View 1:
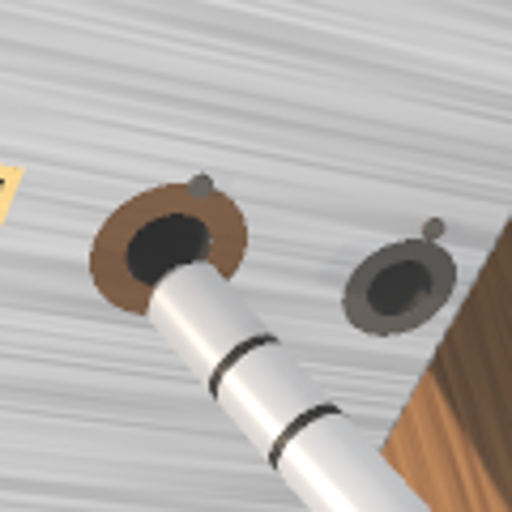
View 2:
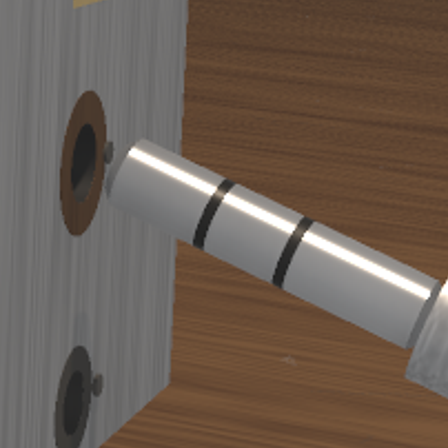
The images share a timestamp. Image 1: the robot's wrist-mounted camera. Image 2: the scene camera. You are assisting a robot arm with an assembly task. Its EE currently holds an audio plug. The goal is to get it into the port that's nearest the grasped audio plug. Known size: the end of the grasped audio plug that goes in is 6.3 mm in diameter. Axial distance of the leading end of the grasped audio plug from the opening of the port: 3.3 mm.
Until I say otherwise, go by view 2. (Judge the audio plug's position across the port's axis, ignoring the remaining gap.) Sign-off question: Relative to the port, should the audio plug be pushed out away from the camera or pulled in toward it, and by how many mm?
Out away from the camera, 1 mm
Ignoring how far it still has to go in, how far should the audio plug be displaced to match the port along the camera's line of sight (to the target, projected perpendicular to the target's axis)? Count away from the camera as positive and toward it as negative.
+1 mm
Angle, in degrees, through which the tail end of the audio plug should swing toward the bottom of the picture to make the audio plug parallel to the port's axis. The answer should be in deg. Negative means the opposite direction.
-20
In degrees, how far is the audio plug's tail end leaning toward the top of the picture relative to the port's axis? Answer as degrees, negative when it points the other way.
-20
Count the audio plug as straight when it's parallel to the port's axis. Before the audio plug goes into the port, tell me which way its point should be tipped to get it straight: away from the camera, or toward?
Away
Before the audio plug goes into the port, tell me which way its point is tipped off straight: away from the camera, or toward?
Toward
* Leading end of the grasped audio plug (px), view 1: (175, 286)
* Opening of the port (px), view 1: (169, 250)
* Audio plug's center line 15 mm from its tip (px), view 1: (292, 422)
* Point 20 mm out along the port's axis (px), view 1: (248, 425)
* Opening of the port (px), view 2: (83, 163)
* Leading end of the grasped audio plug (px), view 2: (117, 167)
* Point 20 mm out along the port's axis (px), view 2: (310, 182)
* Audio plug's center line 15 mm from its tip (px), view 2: (273, 242)
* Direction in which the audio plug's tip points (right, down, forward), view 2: [-0.90, -0.42, 0.13]
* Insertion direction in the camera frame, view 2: [-0.99, -0.07, 0.15]
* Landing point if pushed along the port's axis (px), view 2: (80, 164)
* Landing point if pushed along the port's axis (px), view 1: (164, 259)
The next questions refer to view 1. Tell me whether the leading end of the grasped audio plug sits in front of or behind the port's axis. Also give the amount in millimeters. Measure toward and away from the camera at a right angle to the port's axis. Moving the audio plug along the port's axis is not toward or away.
1 mm behind
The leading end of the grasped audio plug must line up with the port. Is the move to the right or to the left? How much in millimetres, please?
1 mm right
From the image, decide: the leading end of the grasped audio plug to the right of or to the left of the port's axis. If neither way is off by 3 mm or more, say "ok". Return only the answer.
ok
